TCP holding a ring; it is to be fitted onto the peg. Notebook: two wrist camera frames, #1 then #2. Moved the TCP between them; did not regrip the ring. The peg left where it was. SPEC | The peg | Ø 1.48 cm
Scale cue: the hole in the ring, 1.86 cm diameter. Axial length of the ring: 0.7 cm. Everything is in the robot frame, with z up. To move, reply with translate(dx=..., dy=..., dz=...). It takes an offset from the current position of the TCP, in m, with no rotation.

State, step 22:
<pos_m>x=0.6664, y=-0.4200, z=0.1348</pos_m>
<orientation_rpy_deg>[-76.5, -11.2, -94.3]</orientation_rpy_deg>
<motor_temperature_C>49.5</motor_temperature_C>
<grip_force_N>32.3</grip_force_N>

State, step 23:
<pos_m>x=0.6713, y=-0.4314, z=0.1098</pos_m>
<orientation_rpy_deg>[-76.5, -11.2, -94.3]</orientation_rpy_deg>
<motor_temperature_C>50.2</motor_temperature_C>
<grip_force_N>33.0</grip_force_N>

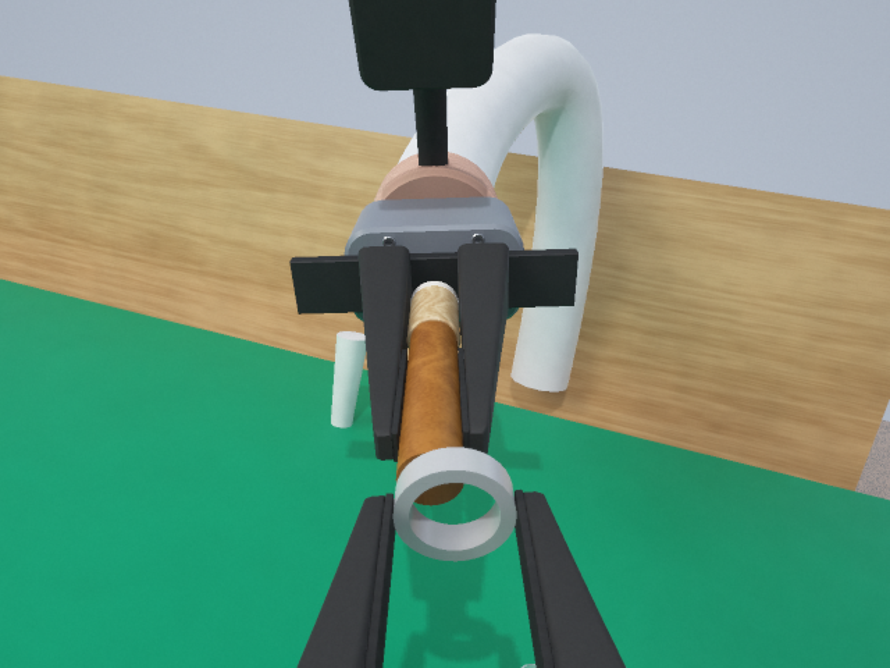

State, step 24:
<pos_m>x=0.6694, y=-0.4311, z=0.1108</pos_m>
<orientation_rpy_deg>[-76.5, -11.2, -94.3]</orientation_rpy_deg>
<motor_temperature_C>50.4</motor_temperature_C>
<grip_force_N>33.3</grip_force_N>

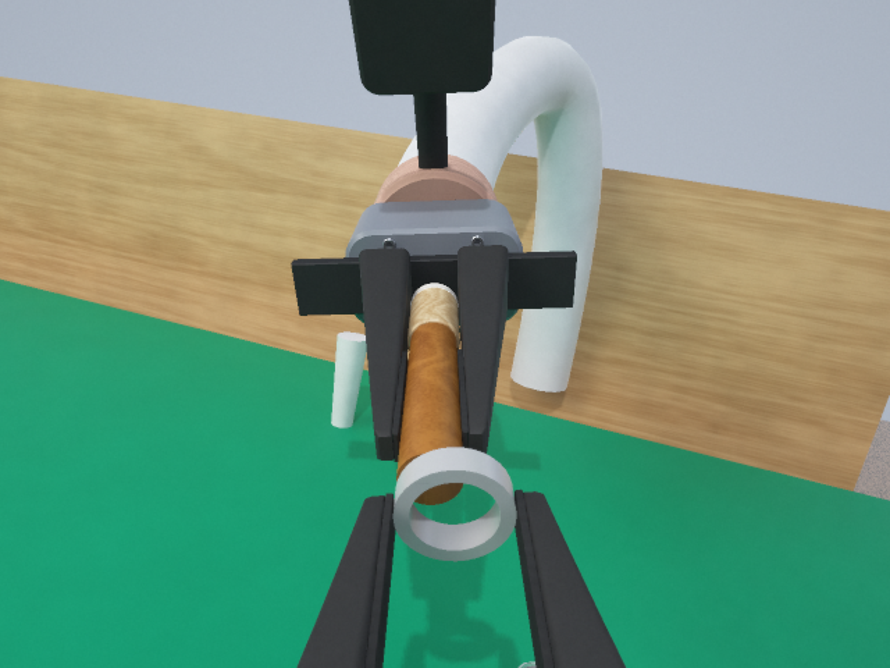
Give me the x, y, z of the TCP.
x=0.6694, y=-0.4311, z=0.1108
